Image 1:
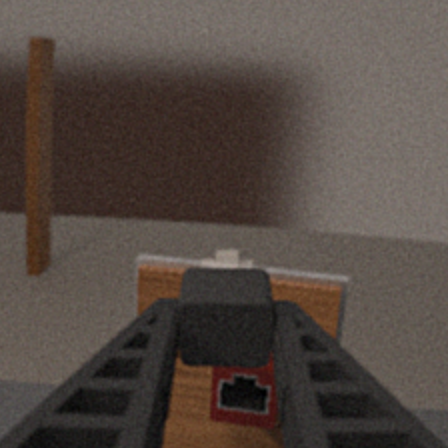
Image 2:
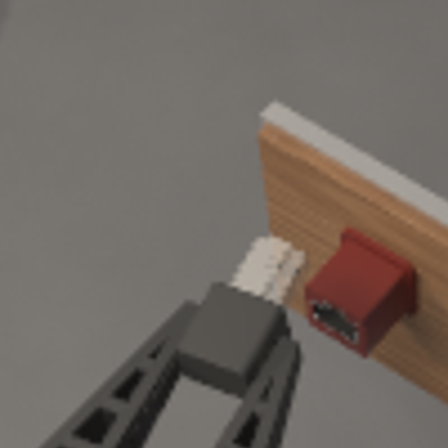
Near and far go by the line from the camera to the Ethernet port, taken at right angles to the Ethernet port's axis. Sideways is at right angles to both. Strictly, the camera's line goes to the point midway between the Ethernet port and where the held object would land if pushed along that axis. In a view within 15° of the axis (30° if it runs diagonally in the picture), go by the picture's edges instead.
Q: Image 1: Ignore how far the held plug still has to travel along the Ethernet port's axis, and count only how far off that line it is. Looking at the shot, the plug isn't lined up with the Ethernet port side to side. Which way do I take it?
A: Right

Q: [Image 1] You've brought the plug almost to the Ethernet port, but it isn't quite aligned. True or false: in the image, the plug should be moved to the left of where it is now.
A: False

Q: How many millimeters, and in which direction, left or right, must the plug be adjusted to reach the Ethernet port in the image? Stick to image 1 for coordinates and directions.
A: 17 mm, right

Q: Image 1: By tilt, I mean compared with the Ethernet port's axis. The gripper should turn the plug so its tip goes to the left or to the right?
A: So the tip goes to the right.

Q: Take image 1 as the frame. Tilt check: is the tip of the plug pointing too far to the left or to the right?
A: left

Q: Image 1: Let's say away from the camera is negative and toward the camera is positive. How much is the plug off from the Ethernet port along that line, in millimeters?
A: +31 mm

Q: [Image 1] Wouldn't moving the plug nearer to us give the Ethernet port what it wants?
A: No

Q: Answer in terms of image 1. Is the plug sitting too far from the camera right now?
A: No
